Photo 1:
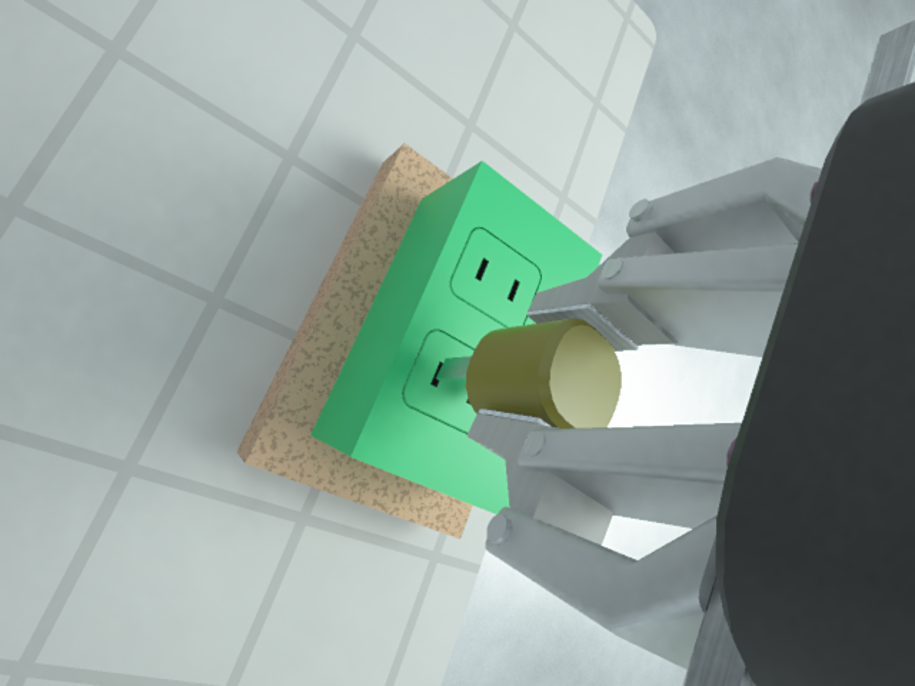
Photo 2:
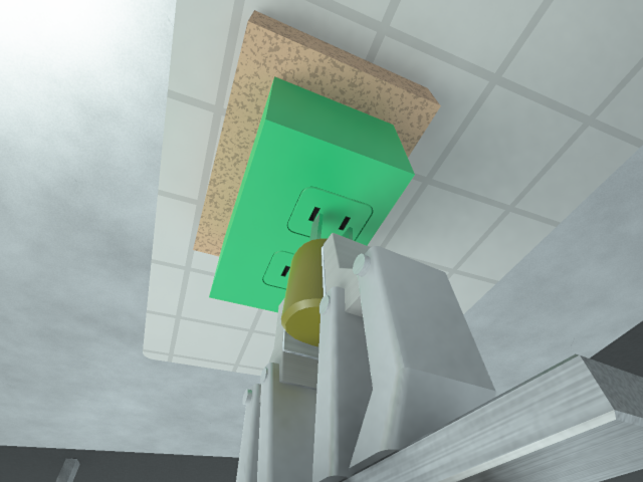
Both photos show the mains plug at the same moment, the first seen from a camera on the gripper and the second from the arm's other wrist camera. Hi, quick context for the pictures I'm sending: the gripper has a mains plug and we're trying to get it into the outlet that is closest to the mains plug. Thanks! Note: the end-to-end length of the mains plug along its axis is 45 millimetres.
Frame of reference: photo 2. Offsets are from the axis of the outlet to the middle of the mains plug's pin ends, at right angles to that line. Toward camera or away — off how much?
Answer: 0.9 mm away from the camera.

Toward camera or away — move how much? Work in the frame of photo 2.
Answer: 0.9 mm toward the camera.

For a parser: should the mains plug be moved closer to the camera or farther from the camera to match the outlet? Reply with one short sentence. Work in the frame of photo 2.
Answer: It should be moved closer to the camera.

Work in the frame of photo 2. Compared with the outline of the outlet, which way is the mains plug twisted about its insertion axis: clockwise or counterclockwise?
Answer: It's twisted clockwise.

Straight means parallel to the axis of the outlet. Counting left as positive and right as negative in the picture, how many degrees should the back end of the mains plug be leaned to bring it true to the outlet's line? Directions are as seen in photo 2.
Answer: -6.4°

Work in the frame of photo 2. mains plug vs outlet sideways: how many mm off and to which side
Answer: 0.9 mm, right

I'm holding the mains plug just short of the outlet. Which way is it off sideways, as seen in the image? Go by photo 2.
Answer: Right.
